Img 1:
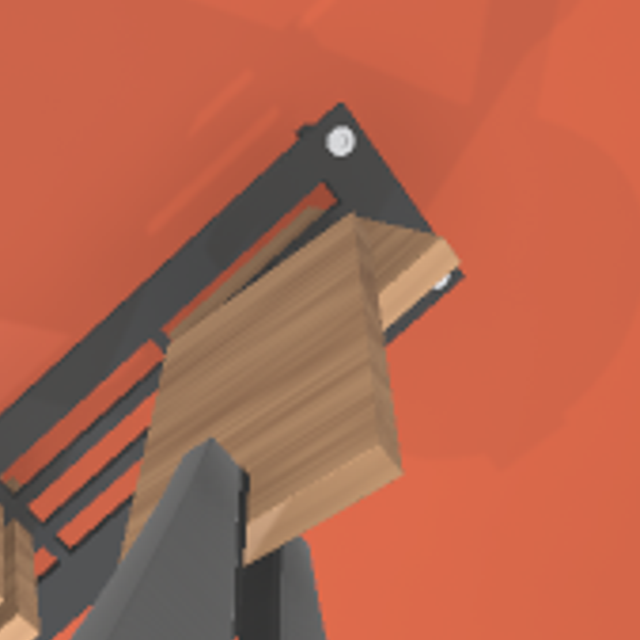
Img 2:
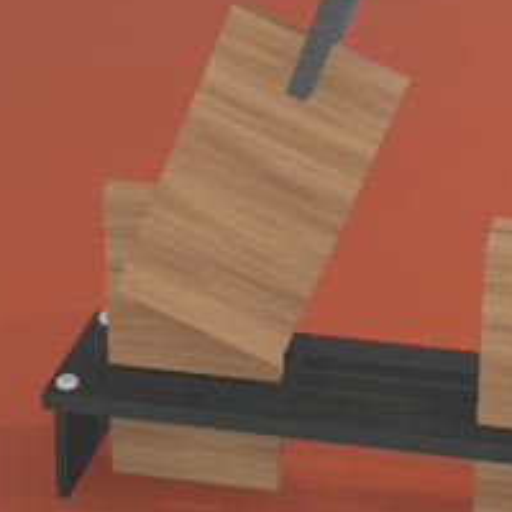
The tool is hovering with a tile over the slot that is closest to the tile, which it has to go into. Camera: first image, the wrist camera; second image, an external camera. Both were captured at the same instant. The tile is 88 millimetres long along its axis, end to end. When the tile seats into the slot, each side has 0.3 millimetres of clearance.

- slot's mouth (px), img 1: (251, 266)
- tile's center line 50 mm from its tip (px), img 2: (266, 167)
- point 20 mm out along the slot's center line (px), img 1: (273, 277)

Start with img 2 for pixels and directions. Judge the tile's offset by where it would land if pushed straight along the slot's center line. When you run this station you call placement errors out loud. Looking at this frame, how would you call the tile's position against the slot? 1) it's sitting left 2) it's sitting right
2

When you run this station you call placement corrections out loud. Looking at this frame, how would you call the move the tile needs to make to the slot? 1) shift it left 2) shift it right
1

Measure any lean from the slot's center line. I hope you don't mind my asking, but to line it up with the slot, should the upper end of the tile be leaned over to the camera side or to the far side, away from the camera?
Far side

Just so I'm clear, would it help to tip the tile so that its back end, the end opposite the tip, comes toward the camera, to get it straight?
No

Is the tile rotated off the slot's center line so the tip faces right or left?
left

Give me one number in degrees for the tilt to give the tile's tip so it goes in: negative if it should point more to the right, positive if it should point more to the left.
-21°
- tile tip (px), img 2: (198, 324)
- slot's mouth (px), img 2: (186, 384)
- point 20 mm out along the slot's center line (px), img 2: (185, 318)
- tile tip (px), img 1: (264, 292)
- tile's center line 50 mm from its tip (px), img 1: (256, 412)
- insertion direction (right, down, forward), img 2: [-0.02, 0.92, 0.39]
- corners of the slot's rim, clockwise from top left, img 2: (104, 368), (276, 388), (271, 400), (96, 380)
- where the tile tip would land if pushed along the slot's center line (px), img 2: (199, 382)

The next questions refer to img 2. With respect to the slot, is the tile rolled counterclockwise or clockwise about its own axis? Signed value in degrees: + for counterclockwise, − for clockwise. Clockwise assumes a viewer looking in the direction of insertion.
-1
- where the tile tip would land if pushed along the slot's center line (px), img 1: (245, 281)
